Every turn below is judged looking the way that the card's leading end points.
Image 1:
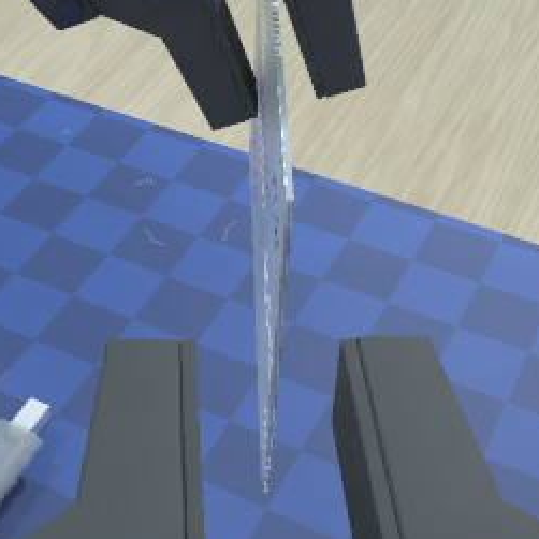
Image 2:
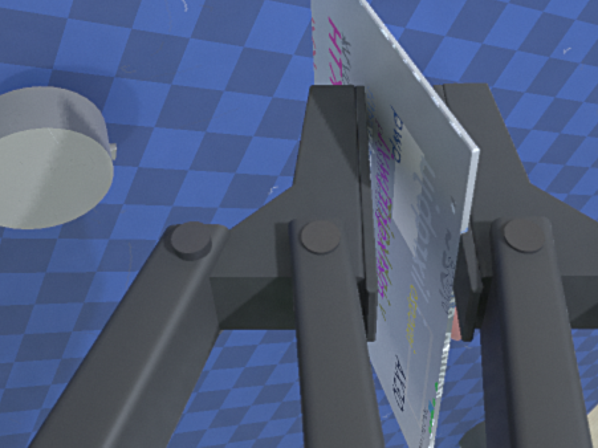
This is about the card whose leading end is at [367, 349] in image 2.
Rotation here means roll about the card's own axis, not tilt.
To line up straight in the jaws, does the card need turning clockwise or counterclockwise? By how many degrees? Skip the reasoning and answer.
20 deg clockwise
